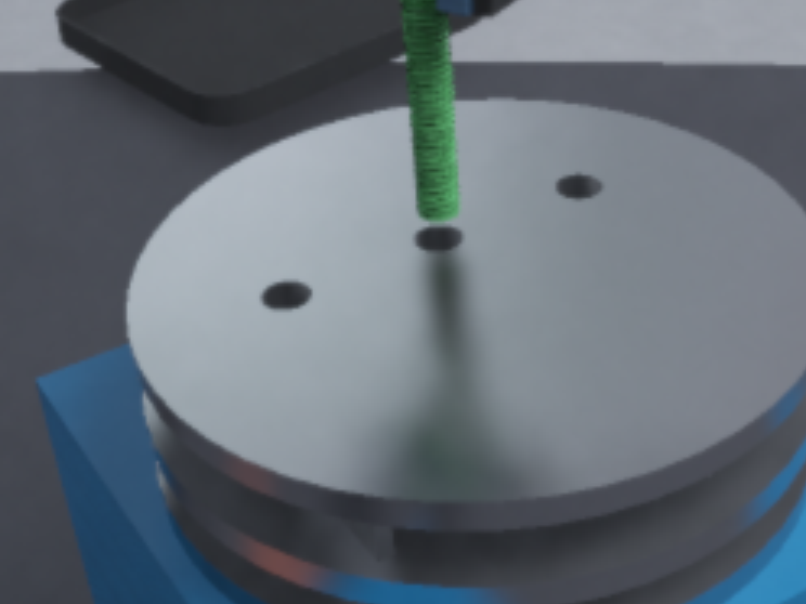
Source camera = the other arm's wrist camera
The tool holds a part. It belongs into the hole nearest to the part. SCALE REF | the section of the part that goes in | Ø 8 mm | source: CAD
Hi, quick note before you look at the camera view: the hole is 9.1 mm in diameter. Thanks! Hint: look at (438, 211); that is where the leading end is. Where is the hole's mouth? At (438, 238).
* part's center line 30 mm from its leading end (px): (428, 60)
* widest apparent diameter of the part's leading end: 43 px
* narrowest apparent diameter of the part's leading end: 22 px
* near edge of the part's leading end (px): (439, 223)
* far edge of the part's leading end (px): (438, 200)
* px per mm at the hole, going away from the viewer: 3.0
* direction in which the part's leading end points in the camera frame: [0.05, 0.80, 0.60]
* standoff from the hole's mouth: 5.2 mm
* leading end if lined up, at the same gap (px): (437, 213)
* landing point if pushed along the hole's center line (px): (440, 236)
